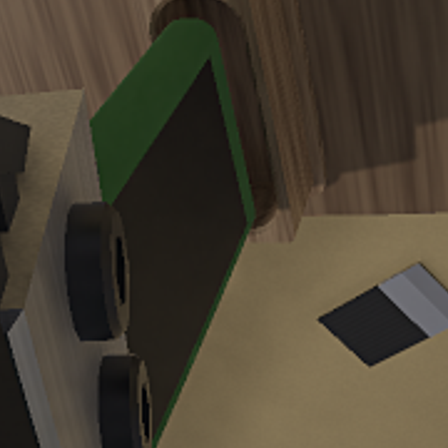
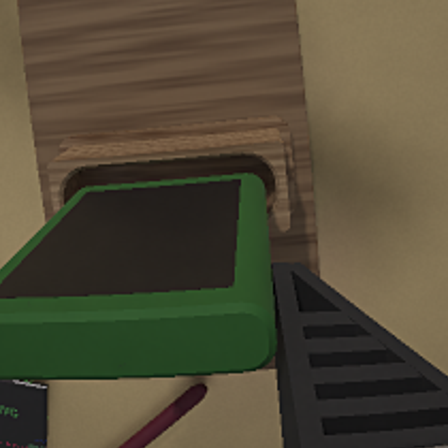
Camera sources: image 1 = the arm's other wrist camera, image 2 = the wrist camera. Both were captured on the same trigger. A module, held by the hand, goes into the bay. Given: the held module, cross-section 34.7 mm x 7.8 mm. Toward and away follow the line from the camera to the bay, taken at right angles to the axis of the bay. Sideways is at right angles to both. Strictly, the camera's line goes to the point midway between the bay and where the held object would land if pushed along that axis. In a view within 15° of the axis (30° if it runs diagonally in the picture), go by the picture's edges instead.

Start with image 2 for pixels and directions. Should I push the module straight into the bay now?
Yes. It's lined up and straight, so push it straight in.
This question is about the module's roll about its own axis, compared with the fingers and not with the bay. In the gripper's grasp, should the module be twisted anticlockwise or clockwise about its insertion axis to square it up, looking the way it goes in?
Clockwise
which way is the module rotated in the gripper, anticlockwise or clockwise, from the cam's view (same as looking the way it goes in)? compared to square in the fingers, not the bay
anticlockwise
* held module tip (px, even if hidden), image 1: (213, 127)
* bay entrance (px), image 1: (217, 123)
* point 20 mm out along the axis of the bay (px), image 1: (174, 201)
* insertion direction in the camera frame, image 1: [0.31, -0.45, 0.84]
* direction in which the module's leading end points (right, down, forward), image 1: [0.31, -0.45, 0.84]
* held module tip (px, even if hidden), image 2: (168, 200)
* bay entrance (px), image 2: (167, 197)
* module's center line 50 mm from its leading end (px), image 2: (118, 310)
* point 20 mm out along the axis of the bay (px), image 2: (152, 229)
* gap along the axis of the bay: 2.2 mm
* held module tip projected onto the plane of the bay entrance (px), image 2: (170, 197)
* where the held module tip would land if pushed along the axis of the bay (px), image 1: (217, 120)
